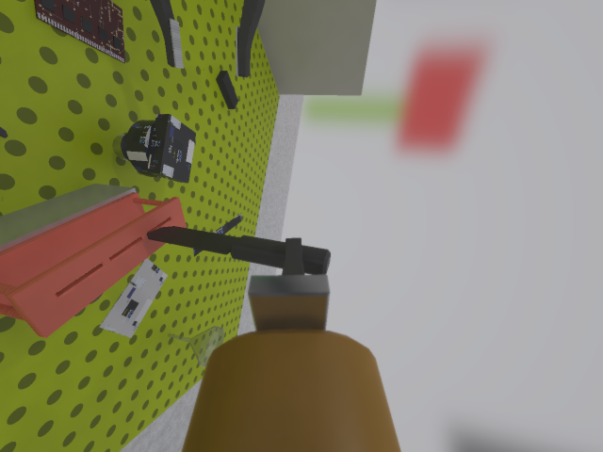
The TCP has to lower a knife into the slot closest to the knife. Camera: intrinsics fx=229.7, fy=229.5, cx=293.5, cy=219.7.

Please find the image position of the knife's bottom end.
(154, 230)

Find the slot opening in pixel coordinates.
(160, 225)

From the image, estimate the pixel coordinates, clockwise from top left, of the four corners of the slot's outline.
(147, 232), (171, 217), (171, 219), (148, 235)

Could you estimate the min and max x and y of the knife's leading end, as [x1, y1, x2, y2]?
[146, 227, 161, 234]

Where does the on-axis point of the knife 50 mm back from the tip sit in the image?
(208, 240)

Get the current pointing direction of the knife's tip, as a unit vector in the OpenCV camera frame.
[-0.96, -0.14, 0.26]

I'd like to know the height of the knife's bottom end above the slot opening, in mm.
1.1 mm

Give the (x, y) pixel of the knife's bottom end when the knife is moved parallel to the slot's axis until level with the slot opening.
(152, 230)

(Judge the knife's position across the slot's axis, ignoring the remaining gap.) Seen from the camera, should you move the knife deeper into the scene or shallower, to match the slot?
Deeper

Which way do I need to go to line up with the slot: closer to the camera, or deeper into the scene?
Deeper into the scene.

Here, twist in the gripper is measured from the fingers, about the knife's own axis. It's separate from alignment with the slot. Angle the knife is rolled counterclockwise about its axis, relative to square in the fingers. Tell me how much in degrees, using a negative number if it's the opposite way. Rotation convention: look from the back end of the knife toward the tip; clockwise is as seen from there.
-15

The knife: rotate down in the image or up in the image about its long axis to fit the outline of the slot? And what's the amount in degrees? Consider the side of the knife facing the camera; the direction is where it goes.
Down, 9 deg

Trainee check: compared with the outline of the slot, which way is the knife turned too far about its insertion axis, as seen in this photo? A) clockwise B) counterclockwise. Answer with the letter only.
A

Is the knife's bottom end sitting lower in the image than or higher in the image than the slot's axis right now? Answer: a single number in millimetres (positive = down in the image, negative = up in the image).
4.7

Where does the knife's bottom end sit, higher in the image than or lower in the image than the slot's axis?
Lower

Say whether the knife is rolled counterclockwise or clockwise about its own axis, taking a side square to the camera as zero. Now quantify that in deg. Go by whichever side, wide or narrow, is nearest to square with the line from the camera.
Counterclockwise, 30 deg

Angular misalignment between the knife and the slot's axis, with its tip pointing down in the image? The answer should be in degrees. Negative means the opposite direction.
-2

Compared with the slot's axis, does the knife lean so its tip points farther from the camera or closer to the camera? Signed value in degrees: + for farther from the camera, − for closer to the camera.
4

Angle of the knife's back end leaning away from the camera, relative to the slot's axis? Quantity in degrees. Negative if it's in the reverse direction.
-4
